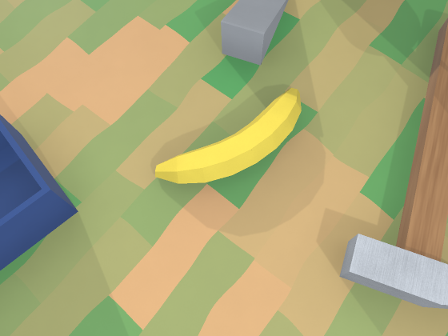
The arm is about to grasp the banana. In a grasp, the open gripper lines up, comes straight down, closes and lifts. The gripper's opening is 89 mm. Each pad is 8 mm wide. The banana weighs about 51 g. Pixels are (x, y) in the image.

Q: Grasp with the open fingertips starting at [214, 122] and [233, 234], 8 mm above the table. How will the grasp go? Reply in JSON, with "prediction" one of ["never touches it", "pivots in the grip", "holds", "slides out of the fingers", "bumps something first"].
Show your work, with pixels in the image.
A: Way in: clear.
The fingers overlap it by 17 mm from their tips.
Width at the pads: 31 mm
Once gripped, the pads press on it about 10° from head-on.
Weight: about 51 g
Center of mass: [240, 143], 18 mm horizontally from the middle of where it's gripped
The pads can hold that.
Answer: {"prediction": "holds"}
